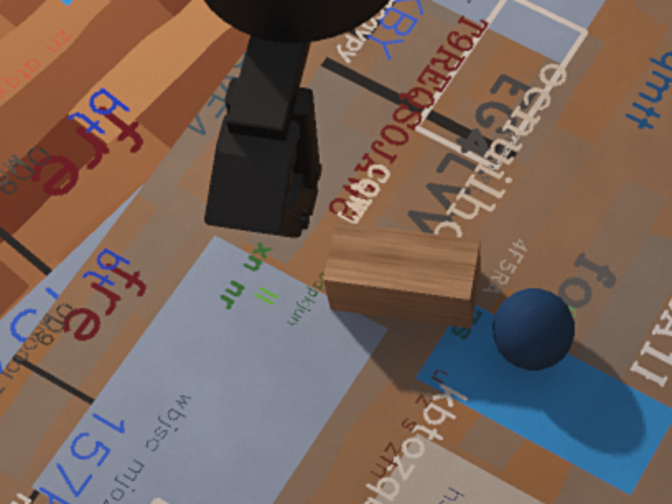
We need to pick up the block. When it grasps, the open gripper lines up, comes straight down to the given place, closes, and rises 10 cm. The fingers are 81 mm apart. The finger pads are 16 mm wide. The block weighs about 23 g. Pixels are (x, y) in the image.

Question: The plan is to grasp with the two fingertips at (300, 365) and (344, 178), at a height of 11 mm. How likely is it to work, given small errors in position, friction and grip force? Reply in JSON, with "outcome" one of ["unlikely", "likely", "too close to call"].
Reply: {"outcome": "likely"}
